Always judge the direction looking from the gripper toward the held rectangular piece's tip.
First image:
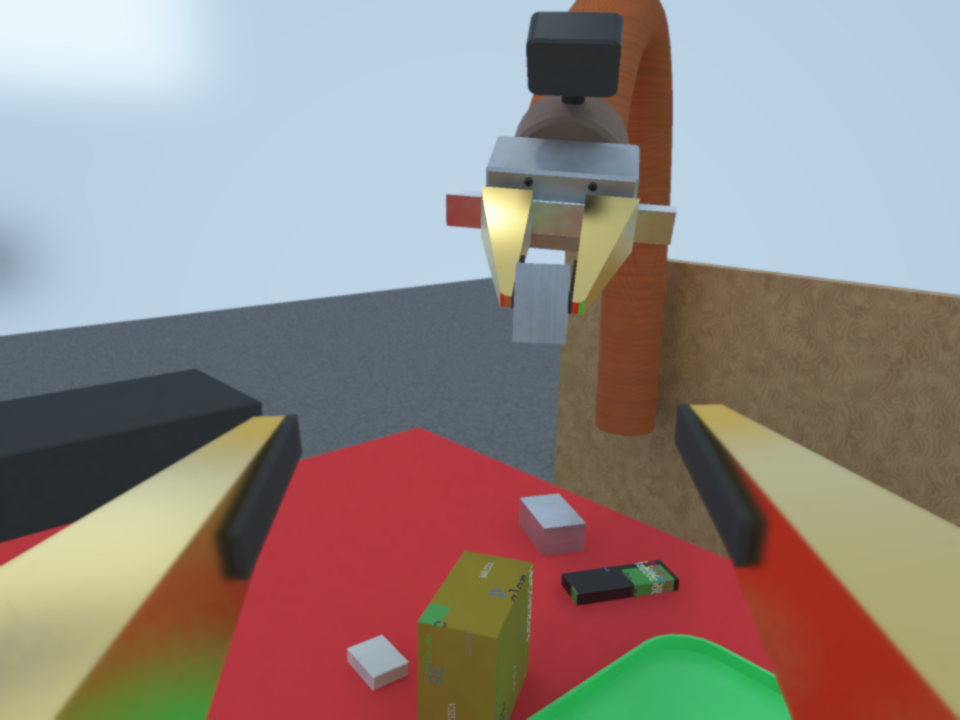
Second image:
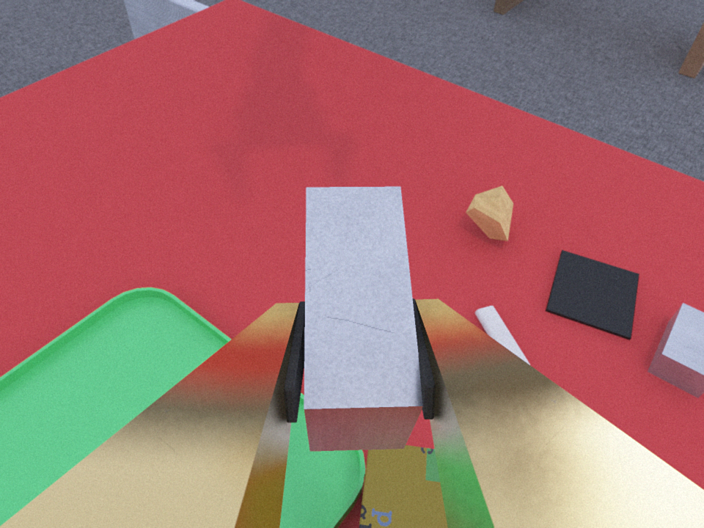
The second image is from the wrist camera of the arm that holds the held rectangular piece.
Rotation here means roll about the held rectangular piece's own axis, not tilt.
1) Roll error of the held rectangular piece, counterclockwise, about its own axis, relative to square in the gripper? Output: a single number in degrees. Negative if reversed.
-3
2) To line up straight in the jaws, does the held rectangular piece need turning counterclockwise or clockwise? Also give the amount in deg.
3° counterclockwise
